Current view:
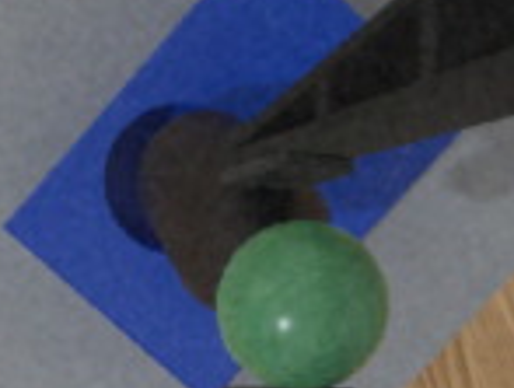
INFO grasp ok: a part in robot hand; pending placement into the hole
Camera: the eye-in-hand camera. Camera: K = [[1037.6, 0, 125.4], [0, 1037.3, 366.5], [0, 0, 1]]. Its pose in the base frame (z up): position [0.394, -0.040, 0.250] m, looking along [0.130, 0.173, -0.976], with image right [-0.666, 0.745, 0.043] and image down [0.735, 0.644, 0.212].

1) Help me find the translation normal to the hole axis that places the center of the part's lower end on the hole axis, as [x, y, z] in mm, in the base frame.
[3.0, -1.9, 0.0]

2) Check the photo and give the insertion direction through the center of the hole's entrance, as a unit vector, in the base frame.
[0.00, 0.00, -1.00]

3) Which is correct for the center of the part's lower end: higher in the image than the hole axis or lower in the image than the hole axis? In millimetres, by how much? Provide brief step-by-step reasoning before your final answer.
Leading end at (203, 177), hole at (179, 180)
Gap along the axis ≈ 12.1 mm
Pushed straight in, it lands at (196, 175)
Its miss has a component of 5.0 px up in the image
Scale that way ≈ 5.11 px/mm
Offset = 5.0 / 5.11 = 1.0 mm
Final answer: higher, 1.0 mm

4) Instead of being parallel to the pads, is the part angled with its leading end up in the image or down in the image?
up

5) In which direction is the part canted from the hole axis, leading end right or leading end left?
left

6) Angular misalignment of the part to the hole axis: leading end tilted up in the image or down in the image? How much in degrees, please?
up, 14 degrees

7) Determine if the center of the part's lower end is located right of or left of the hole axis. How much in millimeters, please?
right, 3.4 mm

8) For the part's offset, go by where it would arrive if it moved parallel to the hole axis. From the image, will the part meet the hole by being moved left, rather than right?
Yes

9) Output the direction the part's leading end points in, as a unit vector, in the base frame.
[-0.11, -0.23, -0.97]

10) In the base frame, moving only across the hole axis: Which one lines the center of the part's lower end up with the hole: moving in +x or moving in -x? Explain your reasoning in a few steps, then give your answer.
Move right ≈ -3.4 mm, along [-0.67, 0.75, 0.00]
Move down in the image ≈ 1.0 mm, along [0.75, 0.67, 0.00]
x: -3.4 × -0.67 + 1.0 × 0.75 = 3.0 mm
Final answer: +x
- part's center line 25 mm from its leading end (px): (234, 218)
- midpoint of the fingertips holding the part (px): (254, 287)
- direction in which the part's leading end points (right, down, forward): [-0.14, -0.43, 0.89]
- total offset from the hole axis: 3.5 mm
